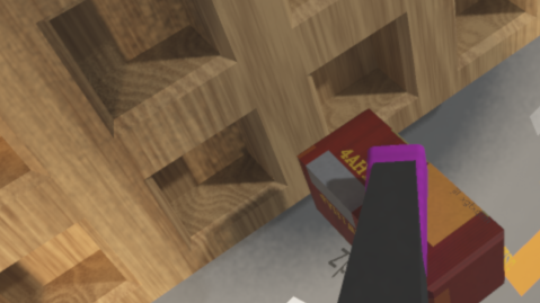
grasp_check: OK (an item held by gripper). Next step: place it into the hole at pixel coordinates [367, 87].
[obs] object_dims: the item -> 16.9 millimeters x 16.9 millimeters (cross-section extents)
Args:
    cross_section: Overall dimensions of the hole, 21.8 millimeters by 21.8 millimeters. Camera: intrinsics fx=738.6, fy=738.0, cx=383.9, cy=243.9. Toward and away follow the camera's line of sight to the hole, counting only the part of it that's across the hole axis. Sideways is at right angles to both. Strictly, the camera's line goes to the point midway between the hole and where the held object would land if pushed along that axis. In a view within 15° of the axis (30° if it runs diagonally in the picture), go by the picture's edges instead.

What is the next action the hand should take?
Shift the item 14.5 mm toward the top of the picture and 9.4 mm to the far side. Then push it straight in.
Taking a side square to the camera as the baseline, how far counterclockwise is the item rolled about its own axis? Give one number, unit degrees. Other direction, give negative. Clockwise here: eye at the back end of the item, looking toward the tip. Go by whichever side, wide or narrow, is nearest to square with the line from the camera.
-18
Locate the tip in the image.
(339, 157)
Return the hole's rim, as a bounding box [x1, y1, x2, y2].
[316, 23, 411, 146]
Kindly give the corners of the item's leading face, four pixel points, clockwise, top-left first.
(299, 154), (363, 111), (375, 160), (316, 201)
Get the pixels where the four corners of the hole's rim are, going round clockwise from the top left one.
(316, 77), (400, 23), (411, 96), (336, 146)
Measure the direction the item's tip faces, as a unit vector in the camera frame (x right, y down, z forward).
[-0.60, -0.62, 0.50]
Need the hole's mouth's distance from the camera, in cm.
16.4 cm
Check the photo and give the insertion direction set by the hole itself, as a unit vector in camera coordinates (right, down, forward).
[-0.60, -0.63, 0.49]
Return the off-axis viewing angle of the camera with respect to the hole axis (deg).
51°
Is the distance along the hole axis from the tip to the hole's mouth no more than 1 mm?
no
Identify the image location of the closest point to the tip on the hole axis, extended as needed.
(407, 123)
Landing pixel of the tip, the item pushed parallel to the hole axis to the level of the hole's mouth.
(300, 118)
